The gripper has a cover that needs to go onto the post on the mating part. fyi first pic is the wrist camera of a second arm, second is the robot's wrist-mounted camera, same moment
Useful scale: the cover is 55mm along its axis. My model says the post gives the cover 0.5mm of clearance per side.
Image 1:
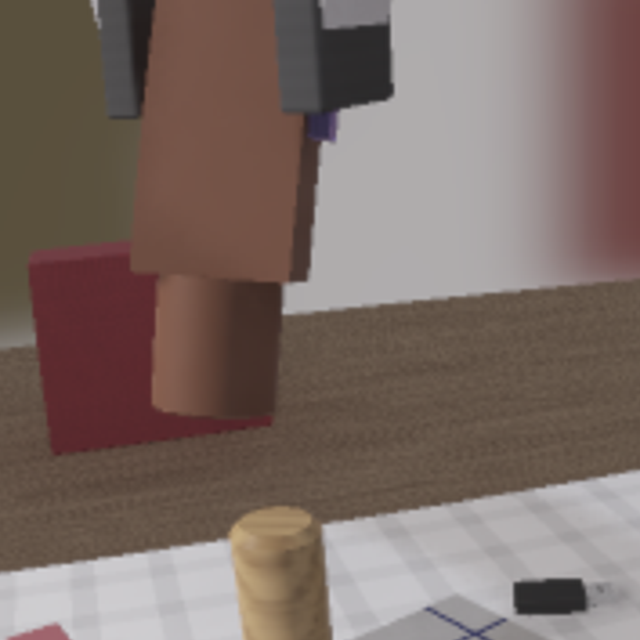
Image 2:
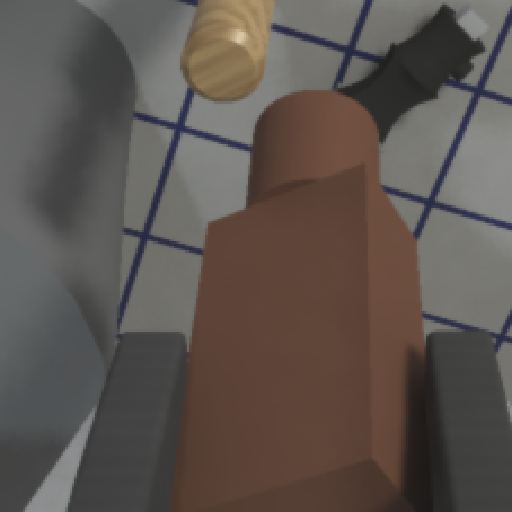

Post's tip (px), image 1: [275, 521]
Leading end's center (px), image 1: [213, 408]
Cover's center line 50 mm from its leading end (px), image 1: [245, 25]
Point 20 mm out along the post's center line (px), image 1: [261, 366]
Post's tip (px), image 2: [221, 69]
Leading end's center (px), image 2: [315, 138]
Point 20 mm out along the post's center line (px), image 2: [205, 135]
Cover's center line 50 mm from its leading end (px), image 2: [304, 478]
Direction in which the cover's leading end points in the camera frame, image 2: [0.01, -0.58, 0.81]
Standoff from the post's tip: 11 mm
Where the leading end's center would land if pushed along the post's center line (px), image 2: [317, 101]
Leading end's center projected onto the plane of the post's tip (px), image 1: [222, 488]
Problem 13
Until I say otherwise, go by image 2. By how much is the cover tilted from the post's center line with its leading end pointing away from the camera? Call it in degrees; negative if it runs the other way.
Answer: -12
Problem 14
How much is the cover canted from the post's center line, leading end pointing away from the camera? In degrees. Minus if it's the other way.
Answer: -12
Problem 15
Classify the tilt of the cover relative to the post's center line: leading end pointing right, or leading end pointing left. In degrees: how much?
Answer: Left, 1°
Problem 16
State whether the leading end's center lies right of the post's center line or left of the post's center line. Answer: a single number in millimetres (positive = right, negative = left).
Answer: +14
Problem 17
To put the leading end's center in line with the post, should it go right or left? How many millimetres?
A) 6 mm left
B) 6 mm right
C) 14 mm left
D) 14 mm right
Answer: C
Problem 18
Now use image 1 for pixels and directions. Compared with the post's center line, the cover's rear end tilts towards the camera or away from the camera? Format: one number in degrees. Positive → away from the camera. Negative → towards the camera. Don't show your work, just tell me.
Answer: +9
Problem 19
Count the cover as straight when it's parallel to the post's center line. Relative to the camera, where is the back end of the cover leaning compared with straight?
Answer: Away from the camera
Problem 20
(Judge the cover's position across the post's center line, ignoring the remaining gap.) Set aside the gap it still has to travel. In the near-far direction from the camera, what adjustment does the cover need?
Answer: Move it nearer the camera.
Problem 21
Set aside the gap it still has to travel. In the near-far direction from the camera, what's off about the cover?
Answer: It's too far from the camera.
